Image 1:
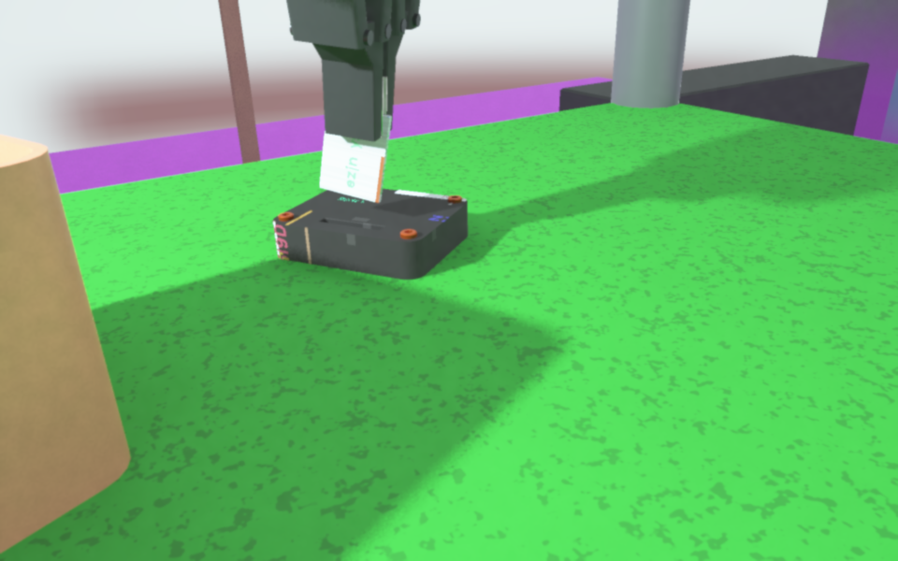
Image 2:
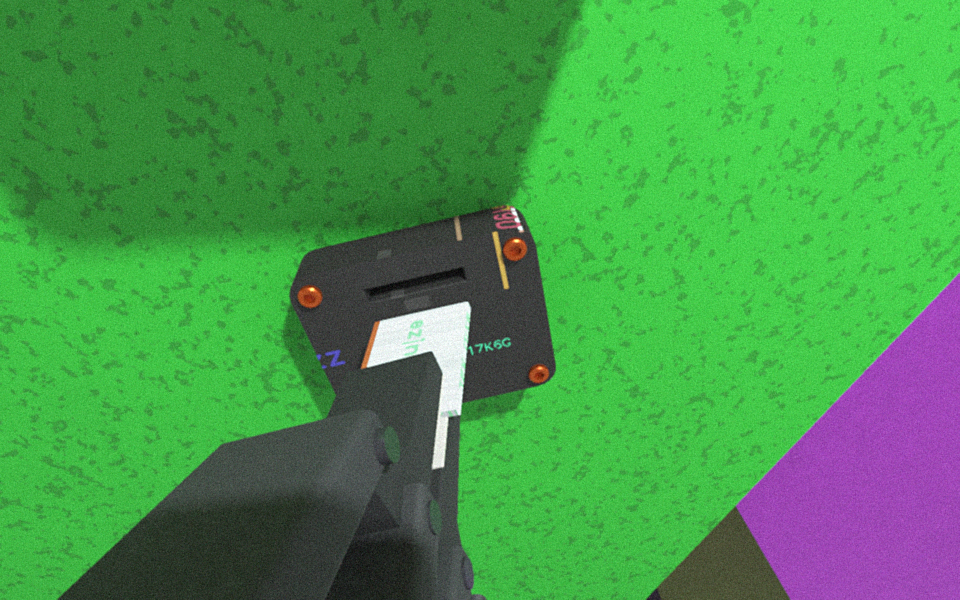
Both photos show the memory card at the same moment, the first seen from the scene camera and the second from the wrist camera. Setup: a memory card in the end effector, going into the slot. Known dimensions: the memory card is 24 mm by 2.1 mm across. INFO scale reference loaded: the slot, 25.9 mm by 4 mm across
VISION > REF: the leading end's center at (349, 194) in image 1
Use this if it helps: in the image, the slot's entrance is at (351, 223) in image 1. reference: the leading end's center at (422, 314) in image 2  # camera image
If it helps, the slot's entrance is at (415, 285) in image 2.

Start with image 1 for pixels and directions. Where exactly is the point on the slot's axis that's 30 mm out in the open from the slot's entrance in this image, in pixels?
(344, 144)
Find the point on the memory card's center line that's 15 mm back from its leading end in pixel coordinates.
(354, 155)
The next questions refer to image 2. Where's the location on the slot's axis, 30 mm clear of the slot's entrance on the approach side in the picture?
(414, 359)
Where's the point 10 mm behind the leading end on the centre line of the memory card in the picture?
(416, 343)
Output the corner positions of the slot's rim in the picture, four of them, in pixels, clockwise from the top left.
(363, 290), (463, 267), (466, 280), (368, 303)
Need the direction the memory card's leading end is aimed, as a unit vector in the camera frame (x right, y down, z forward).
[0.05, -0.63, 0.78]
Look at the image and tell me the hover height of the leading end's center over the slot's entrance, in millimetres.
10.6
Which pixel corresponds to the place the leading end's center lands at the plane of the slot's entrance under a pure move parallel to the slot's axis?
(421, 292)
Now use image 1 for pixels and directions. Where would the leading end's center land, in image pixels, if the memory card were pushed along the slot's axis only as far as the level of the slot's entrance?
(352, 221)
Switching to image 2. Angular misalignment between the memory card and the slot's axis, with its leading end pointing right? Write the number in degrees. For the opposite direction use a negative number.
8.0
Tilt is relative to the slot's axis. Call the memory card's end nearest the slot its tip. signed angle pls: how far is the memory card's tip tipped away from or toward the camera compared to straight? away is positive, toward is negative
-7.2°
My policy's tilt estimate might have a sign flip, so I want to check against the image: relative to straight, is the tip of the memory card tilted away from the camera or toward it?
The tip is tilted toward the camera.
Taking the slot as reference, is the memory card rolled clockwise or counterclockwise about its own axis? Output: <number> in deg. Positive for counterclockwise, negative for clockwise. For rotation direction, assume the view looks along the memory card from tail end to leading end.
6.4
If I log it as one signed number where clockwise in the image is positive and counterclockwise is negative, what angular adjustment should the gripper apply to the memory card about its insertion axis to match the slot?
6.4°
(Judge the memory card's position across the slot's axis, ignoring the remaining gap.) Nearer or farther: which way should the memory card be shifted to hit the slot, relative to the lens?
Nearer
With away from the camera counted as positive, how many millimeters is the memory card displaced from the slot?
2.0 mm
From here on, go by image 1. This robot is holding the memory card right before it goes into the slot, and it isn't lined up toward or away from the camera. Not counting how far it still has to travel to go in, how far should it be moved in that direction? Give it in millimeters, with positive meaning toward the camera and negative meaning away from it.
+2.5 mm
